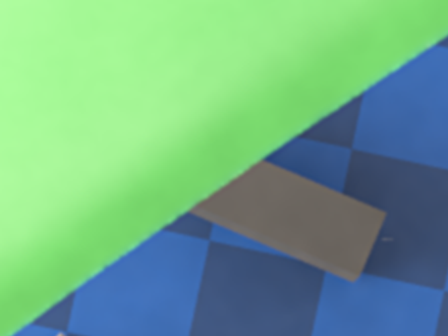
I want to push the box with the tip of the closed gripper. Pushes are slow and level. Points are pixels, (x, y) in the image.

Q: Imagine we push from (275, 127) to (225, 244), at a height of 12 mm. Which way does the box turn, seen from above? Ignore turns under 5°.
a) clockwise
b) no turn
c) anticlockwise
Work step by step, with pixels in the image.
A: In the image, it goes mostly down.
The center of mass is at (282, 211).
The push's line passes left of the center of mass.
Pushing down, left of the center of mass, turns it counterclockwise.
Answer: c
